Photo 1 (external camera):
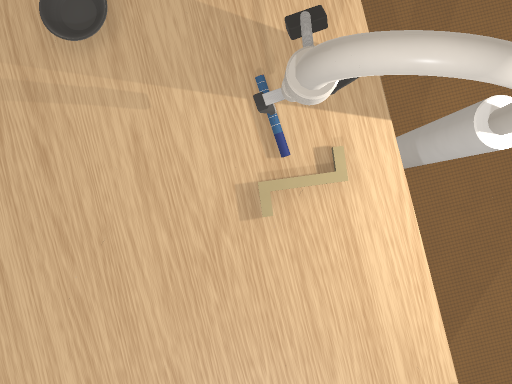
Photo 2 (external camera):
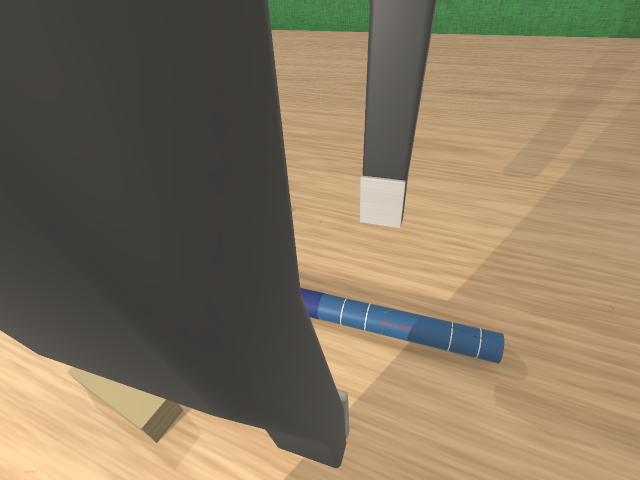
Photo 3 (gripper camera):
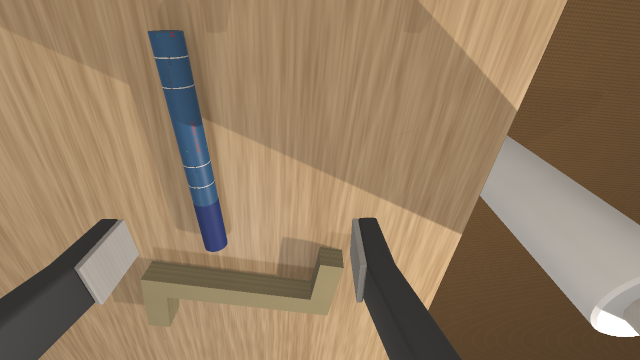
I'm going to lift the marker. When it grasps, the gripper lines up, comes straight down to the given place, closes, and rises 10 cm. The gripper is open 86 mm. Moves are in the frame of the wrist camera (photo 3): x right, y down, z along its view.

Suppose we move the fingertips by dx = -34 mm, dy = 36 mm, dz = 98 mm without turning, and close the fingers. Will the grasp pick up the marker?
No.
